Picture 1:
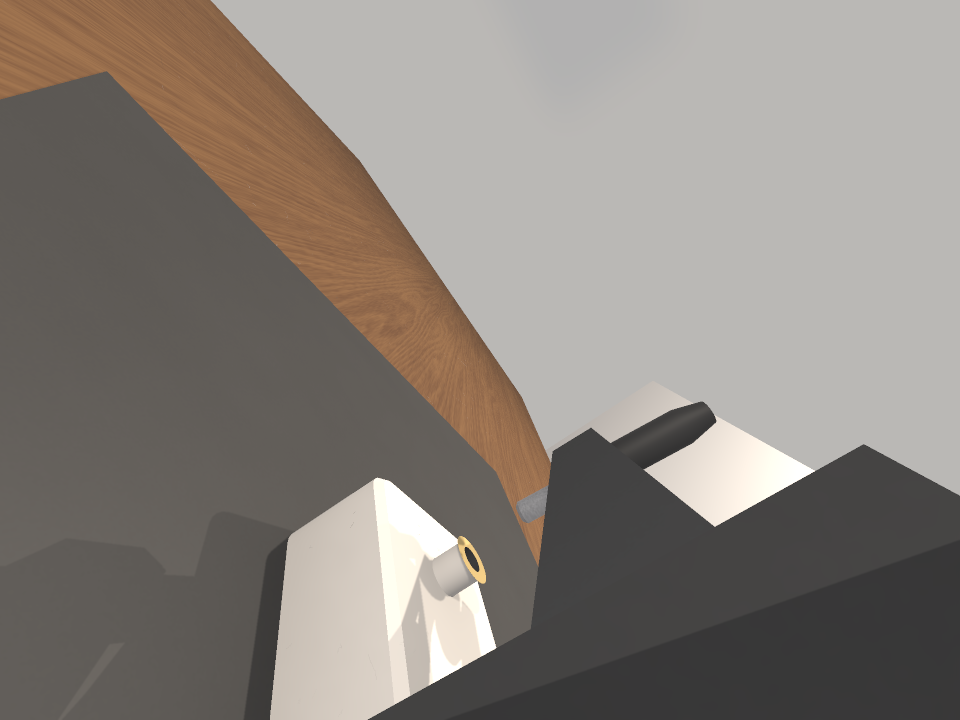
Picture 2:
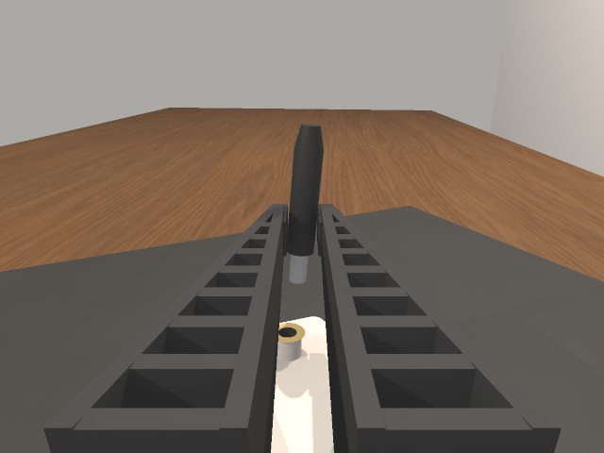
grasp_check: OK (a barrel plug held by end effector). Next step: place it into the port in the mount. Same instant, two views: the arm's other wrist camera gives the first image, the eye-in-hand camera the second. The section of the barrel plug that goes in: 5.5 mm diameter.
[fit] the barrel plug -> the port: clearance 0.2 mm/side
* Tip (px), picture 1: (519, 514)
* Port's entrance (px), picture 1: (471, 559)
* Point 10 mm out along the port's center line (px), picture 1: (509, 535)
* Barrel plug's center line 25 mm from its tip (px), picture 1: (611, 464)
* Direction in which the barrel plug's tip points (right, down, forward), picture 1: [-0.87, 0.49, 0.06]
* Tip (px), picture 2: (297, 281)
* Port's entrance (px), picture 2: (287, 332)
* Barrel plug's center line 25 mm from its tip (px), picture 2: (303, 208)
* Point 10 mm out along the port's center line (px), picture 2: (287, 304)
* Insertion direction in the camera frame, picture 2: [-0.01, 0.95, 0.32]
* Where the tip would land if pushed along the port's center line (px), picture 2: (297, 315)
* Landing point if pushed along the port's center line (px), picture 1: (476, 541)
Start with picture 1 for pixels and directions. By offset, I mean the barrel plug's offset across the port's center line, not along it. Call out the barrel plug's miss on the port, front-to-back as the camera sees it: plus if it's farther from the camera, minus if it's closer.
+10 mm
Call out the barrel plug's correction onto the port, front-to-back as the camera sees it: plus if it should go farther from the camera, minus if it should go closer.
-10 mm
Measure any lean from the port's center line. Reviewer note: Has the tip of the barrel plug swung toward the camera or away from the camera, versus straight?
The tip has swung 2° toward the camera.
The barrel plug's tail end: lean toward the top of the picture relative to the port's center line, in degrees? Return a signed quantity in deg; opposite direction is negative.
-4
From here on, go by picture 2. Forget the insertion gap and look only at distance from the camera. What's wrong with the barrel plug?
Too far from the camera.
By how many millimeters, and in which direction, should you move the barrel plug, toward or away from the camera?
10 mm toward the camera
